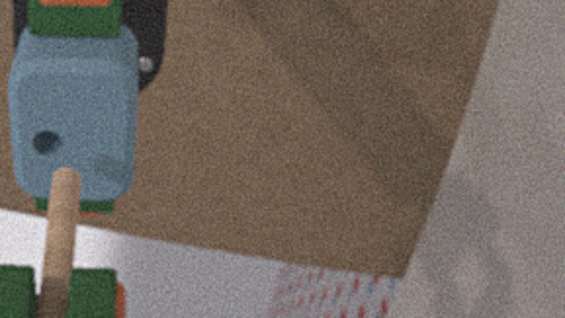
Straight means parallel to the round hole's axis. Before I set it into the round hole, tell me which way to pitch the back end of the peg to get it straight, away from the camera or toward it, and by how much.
Toward the camera by 3°
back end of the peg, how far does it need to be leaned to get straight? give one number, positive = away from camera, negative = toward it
-3°
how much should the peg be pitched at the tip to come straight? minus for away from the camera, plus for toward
-3°
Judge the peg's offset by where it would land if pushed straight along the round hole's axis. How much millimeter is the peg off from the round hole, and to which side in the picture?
5.7 mm to the right
